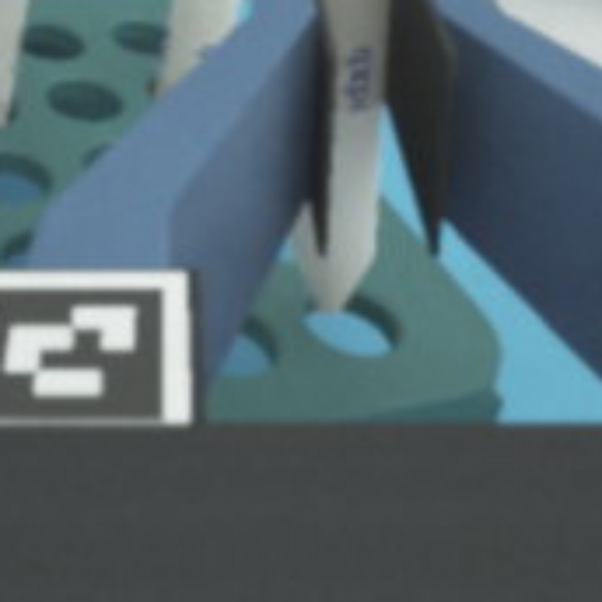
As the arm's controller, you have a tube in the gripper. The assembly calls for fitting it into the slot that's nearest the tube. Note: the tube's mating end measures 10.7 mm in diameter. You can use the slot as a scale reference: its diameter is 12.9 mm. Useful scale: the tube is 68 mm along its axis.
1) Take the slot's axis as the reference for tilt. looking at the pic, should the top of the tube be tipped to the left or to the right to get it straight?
right
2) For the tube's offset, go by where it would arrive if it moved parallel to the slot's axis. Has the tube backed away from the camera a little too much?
No
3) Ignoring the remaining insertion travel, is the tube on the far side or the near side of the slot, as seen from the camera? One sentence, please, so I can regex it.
It is on the near side.
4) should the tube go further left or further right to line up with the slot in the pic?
further right
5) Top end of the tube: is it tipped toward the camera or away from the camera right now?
toward
